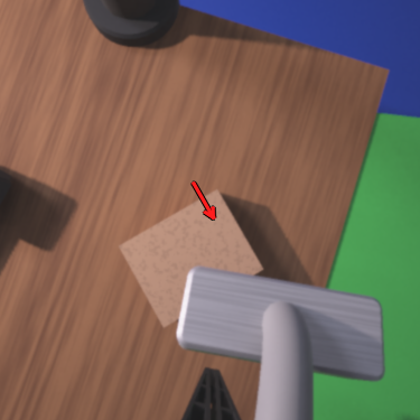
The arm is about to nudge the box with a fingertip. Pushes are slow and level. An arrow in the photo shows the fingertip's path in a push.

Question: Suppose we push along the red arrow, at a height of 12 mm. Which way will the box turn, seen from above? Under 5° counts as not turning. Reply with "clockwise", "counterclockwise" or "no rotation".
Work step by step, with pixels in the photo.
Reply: The push goes from (193, 183) to (213, 217).
In the photo, it goes mostly down.
The center of mass is at (191, 255).
The push's line passes right of the center of mass.
Pushing down, right of the center of mass, turns it clockwise.
Answer: clockwise
